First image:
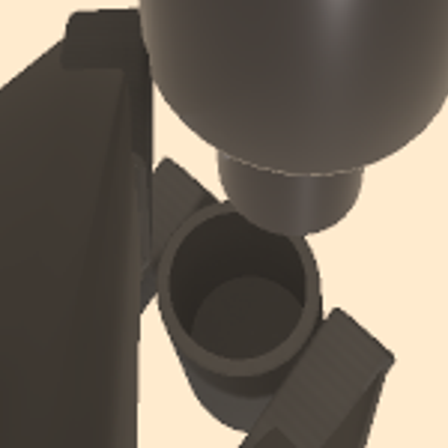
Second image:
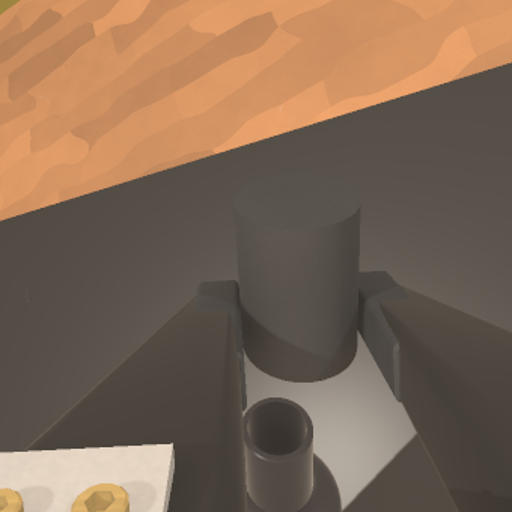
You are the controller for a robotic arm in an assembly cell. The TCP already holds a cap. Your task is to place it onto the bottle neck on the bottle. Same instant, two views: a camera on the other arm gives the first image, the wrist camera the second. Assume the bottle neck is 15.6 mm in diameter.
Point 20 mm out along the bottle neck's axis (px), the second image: [274, 362]
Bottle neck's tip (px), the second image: [277, 427]
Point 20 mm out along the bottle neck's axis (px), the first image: [285, 250]
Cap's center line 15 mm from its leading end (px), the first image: [246, 319]
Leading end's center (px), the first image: [237, 282]
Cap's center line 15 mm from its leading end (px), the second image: [297, 272]
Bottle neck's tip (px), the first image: [289, 165]
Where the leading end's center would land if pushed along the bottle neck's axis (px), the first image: [235, 164]
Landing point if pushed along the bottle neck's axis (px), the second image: [299, 442]
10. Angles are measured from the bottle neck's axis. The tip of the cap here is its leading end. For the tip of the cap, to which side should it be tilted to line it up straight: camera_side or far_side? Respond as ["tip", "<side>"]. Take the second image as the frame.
["tip", "far_side"]
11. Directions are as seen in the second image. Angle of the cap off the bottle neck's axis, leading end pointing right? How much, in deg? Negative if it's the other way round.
+1
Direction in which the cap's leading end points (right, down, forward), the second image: [0.07, 0.94, 0.35]
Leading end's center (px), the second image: [299, 341]
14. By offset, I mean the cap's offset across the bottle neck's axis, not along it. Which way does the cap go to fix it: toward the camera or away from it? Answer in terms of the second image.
Away from the camera, 3 mm.
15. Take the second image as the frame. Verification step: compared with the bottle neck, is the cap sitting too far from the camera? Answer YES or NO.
NO
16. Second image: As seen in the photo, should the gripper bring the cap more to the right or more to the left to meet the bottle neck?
It should bring it more to the left.
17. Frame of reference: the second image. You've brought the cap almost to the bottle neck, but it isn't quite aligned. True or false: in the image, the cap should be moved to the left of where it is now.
True
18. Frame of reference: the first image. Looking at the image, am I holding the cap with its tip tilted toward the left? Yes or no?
Yes
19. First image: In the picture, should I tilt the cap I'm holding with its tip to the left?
No
